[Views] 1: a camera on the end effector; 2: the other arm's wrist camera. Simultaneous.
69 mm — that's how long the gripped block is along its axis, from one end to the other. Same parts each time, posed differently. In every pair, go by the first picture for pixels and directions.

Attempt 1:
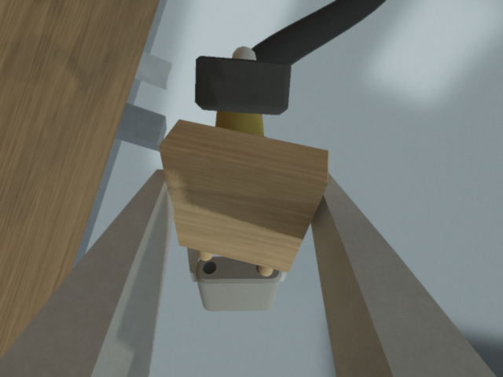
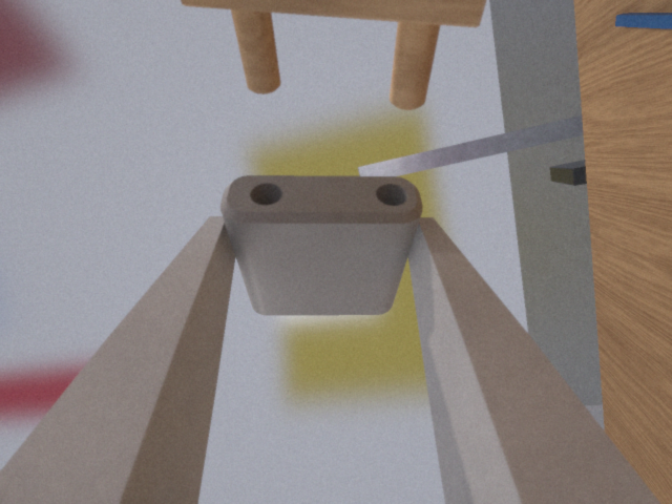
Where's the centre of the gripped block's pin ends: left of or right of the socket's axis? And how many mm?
left, 0.6 mm

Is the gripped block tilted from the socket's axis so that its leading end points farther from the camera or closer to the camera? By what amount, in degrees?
0°

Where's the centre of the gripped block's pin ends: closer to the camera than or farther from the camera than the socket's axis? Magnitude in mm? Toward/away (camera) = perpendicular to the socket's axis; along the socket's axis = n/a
closer, 7.2 mm
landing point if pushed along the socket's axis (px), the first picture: (235, 280)

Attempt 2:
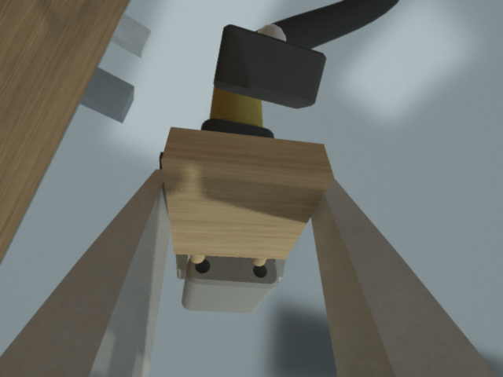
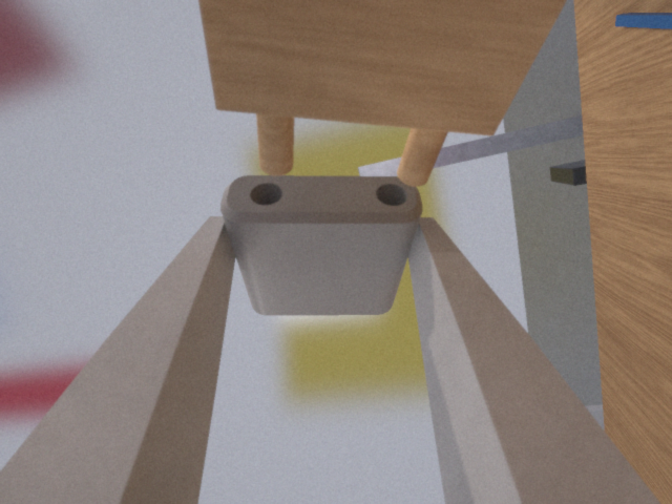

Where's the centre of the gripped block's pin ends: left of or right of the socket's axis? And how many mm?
left, 3.6 mm

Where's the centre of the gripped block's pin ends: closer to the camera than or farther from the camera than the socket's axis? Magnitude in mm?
farther, 0.2 mm
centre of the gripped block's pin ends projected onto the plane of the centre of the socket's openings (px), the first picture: (225, 265)

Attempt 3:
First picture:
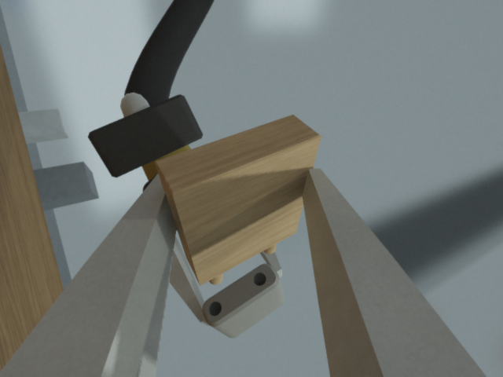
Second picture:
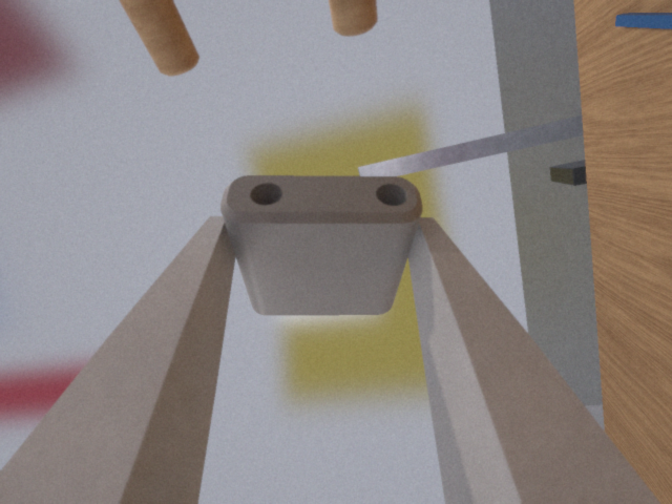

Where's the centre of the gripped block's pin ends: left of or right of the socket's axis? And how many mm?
right, 9.2 mm

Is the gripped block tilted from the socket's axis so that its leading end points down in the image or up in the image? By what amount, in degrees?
down, 6°

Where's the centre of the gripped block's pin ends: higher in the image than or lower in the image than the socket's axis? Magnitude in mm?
higher, 5.5 mm
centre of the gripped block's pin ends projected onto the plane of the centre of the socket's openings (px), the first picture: (253, 282)

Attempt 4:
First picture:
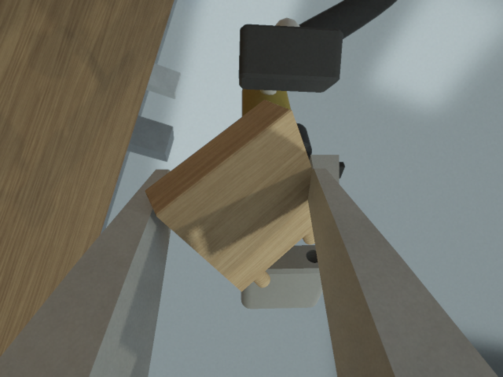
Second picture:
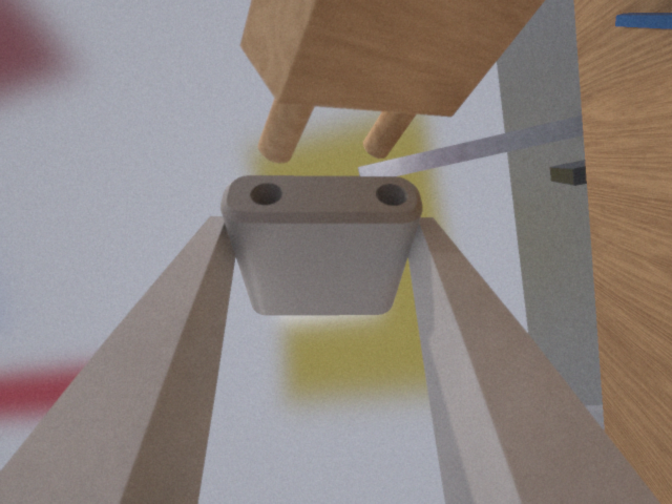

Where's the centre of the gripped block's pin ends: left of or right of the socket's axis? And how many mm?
right, 1.8 mm

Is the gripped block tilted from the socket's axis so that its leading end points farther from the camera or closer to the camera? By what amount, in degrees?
farther, 8°

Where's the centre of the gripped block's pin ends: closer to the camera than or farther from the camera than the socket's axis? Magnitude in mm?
closer, 5.5 mm
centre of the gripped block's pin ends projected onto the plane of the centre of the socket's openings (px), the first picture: (285, 267)
